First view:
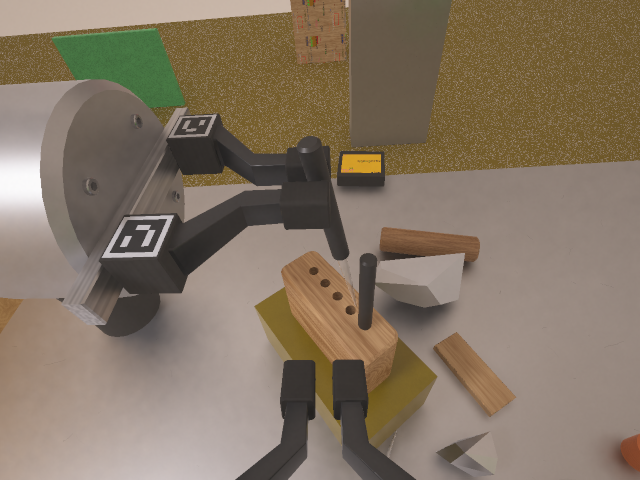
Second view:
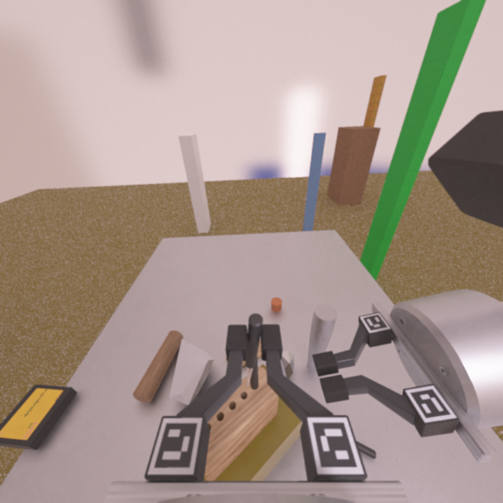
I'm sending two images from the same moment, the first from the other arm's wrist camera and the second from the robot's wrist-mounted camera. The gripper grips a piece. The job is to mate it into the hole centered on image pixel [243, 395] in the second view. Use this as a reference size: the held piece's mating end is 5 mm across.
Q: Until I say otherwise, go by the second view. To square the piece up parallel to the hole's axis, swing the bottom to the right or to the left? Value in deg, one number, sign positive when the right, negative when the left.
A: 4

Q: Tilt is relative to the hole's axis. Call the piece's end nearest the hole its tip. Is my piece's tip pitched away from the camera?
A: Yes.

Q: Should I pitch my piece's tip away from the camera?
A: No.

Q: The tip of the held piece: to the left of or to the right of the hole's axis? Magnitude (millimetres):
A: Right, 4.3 mm

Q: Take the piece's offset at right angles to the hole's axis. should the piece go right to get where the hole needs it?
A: no

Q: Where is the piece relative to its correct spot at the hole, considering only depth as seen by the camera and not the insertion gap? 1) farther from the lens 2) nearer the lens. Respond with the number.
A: 1
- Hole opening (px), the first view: x=350, y=310
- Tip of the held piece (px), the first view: x=356, y=305
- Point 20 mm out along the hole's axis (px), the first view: x=350, y=291
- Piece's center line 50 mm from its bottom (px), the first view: x=341, y=256
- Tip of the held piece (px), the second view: x=247, y=385
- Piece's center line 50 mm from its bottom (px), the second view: x=250, y=364
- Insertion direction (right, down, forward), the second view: [0.04, 0.83, 0.55]
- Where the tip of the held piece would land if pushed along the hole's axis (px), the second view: x=248, y=391
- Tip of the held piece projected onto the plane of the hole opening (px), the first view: x=355, y=315

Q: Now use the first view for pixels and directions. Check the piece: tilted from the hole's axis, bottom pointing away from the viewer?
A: Yes

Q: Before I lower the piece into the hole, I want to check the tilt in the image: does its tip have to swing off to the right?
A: No
